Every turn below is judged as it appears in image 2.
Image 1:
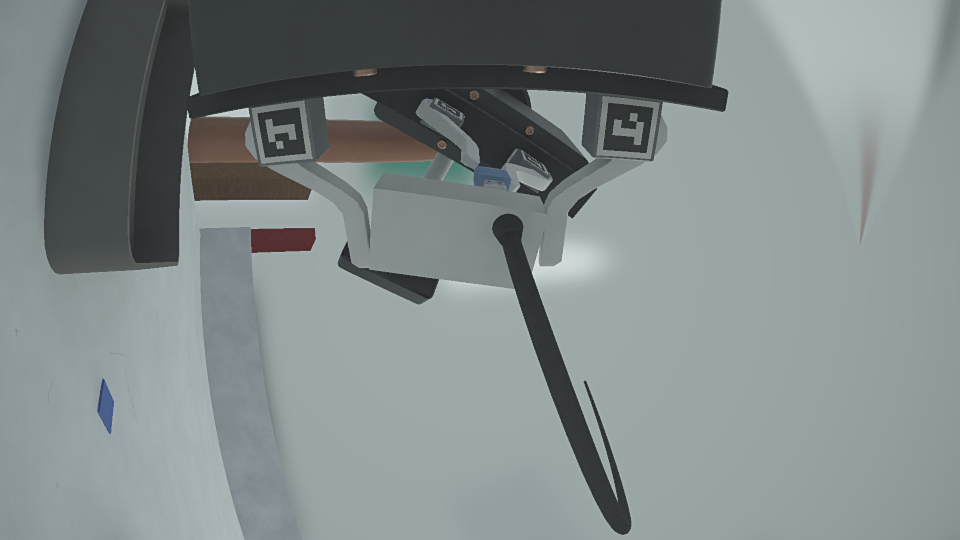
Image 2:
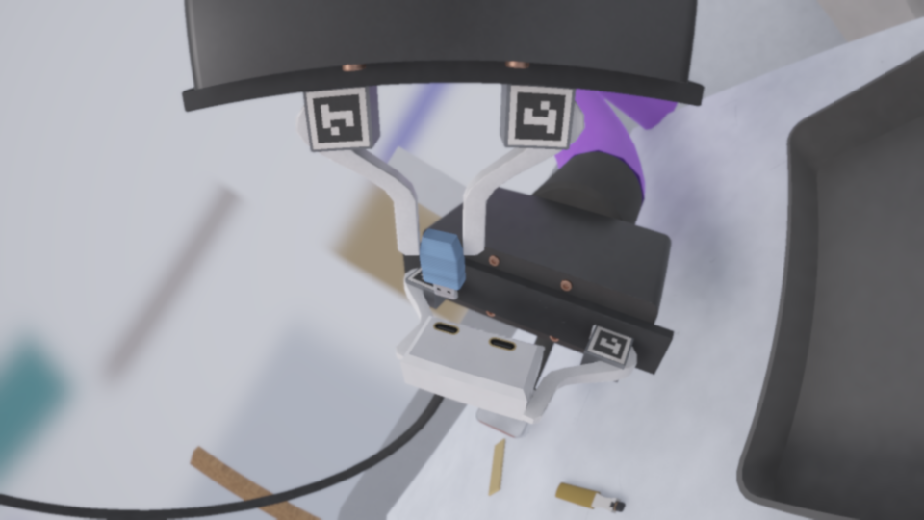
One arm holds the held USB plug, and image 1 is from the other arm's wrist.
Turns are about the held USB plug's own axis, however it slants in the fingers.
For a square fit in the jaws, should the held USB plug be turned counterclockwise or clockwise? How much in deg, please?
Counterclockwise, 24°
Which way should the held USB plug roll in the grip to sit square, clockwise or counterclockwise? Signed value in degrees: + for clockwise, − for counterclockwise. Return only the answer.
-24
